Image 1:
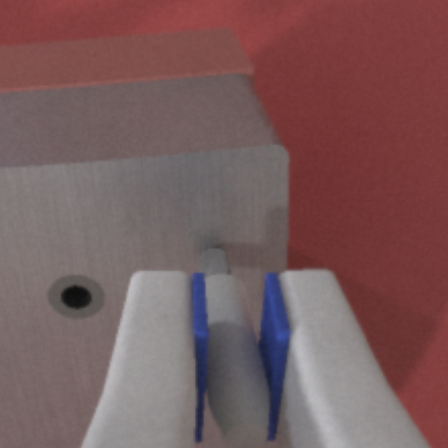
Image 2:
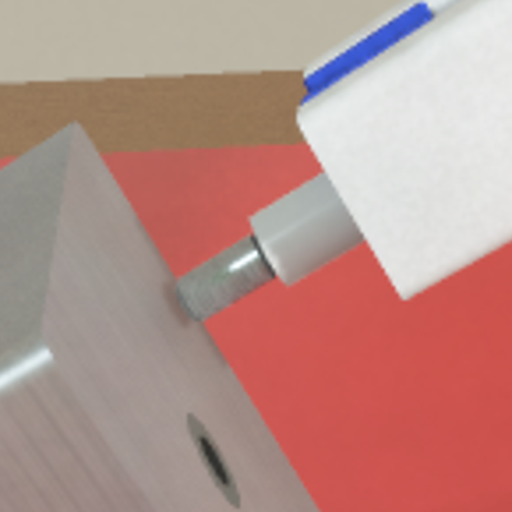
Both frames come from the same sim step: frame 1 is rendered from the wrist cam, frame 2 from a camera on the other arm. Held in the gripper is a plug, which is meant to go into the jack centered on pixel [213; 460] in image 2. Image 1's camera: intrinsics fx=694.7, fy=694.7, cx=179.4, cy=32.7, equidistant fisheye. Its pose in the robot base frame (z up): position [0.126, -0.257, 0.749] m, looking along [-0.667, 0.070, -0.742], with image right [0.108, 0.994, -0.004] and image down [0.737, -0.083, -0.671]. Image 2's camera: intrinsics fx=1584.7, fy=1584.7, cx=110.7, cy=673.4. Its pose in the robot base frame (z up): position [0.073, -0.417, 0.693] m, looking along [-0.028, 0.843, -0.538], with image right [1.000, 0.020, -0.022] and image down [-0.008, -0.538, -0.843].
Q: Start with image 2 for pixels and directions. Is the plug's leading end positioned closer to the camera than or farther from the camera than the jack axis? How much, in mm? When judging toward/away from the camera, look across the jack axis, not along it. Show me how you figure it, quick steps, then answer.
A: Image 2: leading end at [184, 303], jack at [213, 460]
Image 1: leading end at [212, 258], jack at [76, 297]
Let g be the gap along the axis, d the offset away from image 2's camera, and s the offset downward in image 2
s ≈ -15.8 mm
In image 2 it looks 5.4 mm out along the axis: 0.98 g + 0.18 d + 0.01 s = 5.4
In image 1 it looks 24.0 mm across the axis (right is positive): 0.99 d - 0.17 s = 24.0
Solving: g = 1.7 mm, d = 21.5 mm
=> 21.5 mm farther
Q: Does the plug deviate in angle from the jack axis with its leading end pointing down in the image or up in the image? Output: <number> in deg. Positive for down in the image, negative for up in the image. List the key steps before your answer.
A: Leading end at [184, 303]
10 mm back along its center line: [261, 256]
If it were straight, that would be at [262, 257]
The difference has a component of 0.8 px up in the image
At about 9.25 px/mm, that's 0.8 / 9.25 = 0.1 mm
Its back end leans asin(0.1 / 10) = 1° that way, so its leading end points down in the image
=> +1
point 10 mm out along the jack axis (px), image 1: [74, 331]
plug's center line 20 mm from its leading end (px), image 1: [225, 328]
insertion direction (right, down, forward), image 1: [-0.09, -0.29, 0.95]
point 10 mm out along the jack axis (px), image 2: [301, 412]
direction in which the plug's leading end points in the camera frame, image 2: [-0.83, 0.44, 0.33]
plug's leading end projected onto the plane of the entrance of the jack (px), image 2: [172, 311]
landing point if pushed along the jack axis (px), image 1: [211, 253]
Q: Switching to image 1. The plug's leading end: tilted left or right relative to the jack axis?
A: right
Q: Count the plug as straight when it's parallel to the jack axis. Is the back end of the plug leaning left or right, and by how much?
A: Left, 2°
